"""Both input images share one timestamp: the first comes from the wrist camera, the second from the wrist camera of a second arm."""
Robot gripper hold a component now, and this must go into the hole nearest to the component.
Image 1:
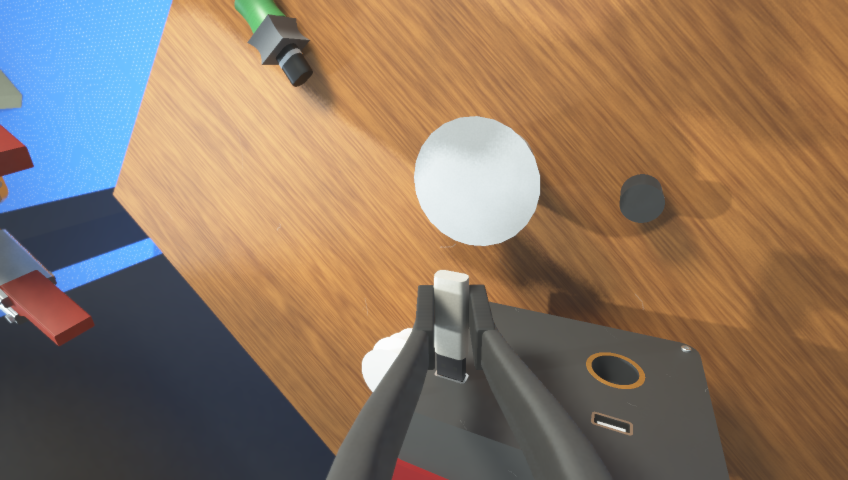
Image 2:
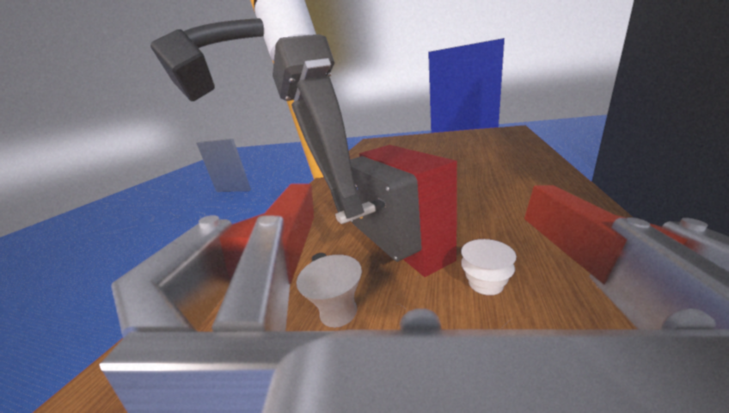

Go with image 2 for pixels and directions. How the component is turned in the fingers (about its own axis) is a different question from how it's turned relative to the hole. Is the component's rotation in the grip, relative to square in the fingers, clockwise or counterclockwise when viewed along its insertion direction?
Clockwise
